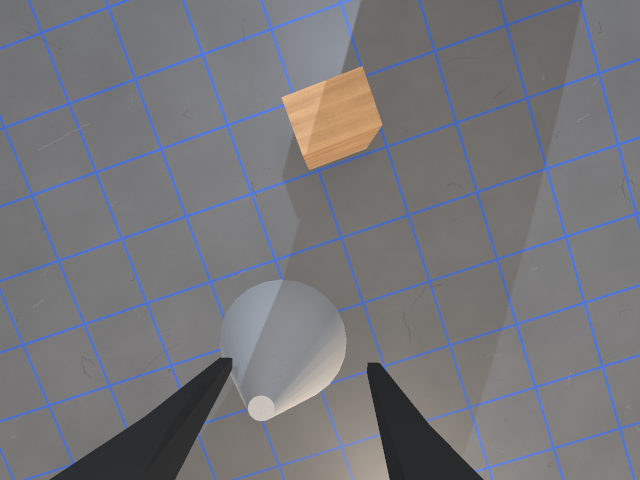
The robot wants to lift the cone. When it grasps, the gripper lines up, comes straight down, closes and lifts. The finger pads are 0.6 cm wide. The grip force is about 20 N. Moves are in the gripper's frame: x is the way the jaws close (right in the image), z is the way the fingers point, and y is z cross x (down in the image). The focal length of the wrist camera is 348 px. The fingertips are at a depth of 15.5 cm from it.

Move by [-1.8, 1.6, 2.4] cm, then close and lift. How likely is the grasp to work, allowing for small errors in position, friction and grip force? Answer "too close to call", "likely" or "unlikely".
too close to call

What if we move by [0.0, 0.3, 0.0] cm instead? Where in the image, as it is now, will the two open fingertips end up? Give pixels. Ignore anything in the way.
[232, 368] and [367, 373]

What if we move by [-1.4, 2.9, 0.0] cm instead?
[201, 423] and [333, 428]

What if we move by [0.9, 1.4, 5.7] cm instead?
[272, 344] and [370, 347]
